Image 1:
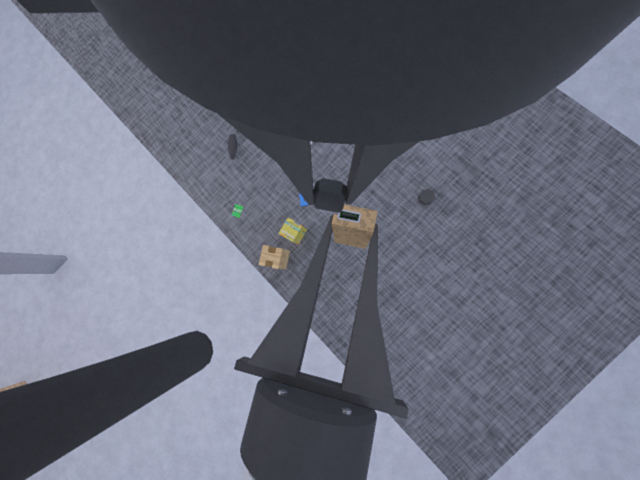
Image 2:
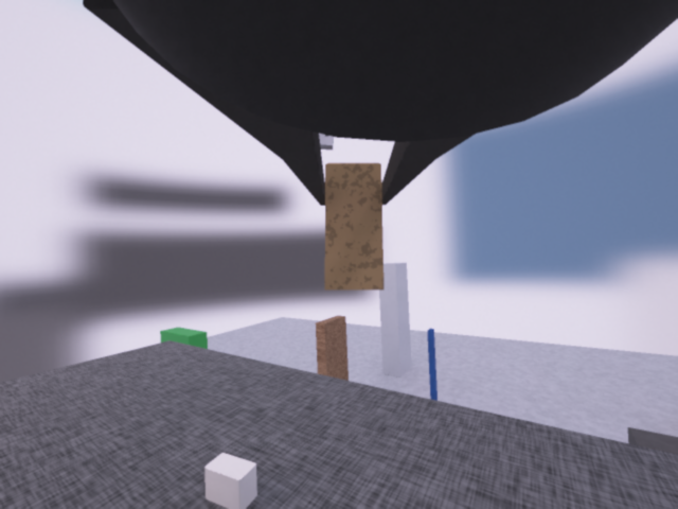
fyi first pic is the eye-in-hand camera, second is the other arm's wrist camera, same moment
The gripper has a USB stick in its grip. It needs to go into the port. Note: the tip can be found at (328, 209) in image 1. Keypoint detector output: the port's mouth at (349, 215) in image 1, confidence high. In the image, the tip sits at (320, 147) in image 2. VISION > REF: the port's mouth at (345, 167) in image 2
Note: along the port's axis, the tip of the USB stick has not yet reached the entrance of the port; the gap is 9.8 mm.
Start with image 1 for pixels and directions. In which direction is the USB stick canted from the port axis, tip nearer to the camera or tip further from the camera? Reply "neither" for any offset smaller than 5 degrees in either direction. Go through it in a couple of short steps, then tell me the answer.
If it were straight, the USB stick would be seen about 19° from end-on
It's seen about 18° from end-on
Its rear end leans 19 - 18 = 1° nearer to the camera, so its tip points further from the camera
Answer: neither
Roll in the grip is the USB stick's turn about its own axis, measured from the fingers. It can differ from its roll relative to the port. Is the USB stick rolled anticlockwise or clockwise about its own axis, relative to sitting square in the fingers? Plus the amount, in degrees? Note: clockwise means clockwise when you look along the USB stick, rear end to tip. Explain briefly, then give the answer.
Across its tip, its midline runs from (318, 207) to (338, 211)
Square in the fingers, that would run from (318, 209) to (338, 209)
So it's rolled about 12° clockwise
Answer: Clockwise, 12 degrees
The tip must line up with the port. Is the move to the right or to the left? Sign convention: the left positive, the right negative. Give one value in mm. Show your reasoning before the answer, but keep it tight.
Tip at (328, 209), port at (349, 215)
Gap along the axis ≈ 9.8 mm
Pushed straight in, it lands at (329, 214)
Its miss has a component of 19.8 px to the left
Scale that way ≈ 1.6 px/mm
Offset = 19.8 / 1.6 = 12.4 mm
Answer: -12.4
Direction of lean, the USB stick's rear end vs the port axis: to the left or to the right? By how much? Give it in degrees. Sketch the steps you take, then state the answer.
Tip at (328, 209)
30 mm back along its center line: (330, 190)
If it were straight, that would be at (325, 190)
The difference has a component of 5.0 px to the right
At about 2.05 px/mm, that's 5.0 / 2.05 = 2.4 mm
Its rear end leans asin(2.4 / 30) = 5° that way, so its tip points to the left
Answer: Right, 5 degrees
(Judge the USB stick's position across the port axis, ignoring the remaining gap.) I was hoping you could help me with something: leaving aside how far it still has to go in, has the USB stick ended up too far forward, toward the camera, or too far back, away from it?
back
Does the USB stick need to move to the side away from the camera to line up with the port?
No
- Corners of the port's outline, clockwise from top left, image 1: (340, 210), (359, 214), (358, 221), (338, 217)
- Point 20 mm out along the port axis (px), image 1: (350, 205)
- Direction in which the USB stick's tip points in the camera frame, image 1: [0.00, 0.21, 0.98]
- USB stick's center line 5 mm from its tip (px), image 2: (321, 137)
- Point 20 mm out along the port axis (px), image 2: (345, 129)
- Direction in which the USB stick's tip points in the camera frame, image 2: [-0.08, 0.99, -0.14]
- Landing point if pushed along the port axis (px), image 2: (320, 166)
